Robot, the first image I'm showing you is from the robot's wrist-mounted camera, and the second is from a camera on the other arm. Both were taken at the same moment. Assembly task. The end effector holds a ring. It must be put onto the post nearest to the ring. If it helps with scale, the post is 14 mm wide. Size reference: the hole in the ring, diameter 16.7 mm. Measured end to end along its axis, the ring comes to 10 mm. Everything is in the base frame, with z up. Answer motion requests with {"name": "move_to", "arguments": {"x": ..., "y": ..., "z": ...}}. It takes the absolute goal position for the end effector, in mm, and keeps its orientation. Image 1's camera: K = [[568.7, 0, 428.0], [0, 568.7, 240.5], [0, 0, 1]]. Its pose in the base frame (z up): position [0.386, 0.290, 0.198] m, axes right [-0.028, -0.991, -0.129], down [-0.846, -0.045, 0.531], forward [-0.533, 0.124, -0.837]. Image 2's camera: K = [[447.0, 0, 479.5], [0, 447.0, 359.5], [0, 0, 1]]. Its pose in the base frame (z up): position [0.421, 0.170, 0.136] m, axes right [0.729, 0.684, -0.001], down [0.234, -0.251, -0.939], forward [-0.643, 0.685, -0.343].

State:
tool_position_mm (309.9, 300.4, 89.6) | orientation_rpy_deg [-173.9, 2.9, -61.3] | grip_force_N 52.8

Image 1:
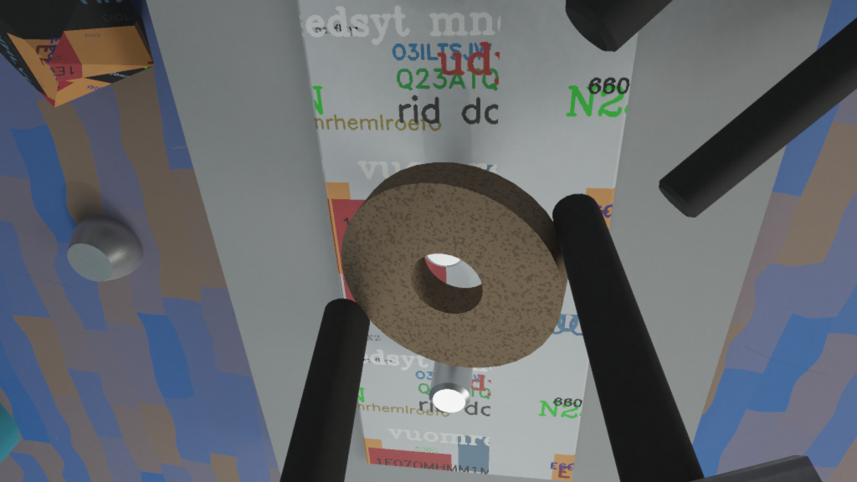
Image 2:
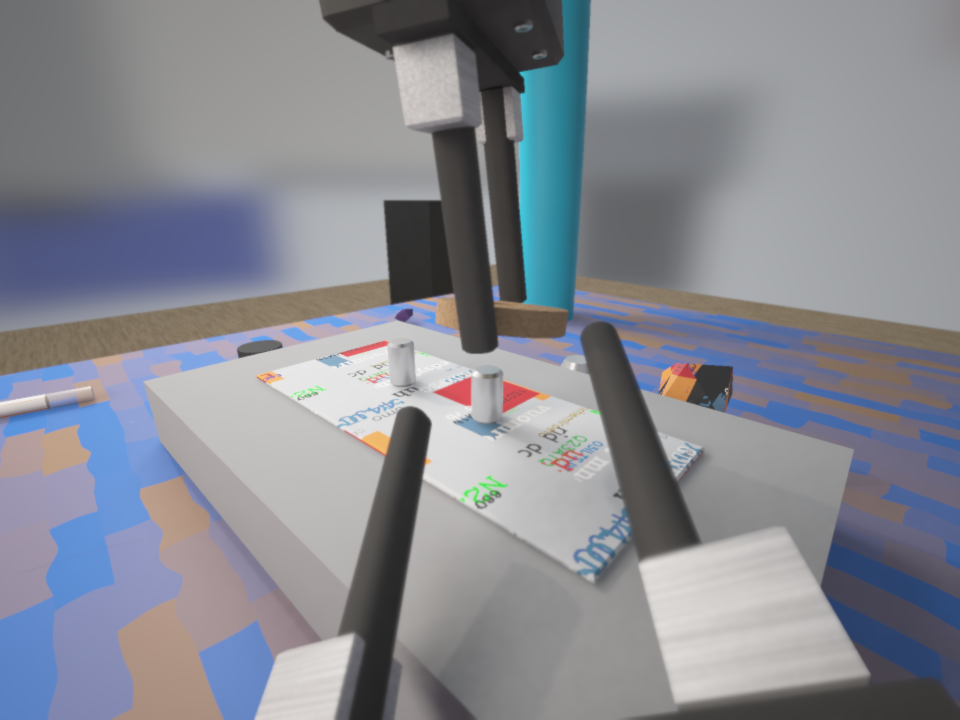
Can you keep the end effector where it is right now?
{"name": "move_to", "arguments": {"x": 309.9, "y": 300.4, "z": 89.6}}
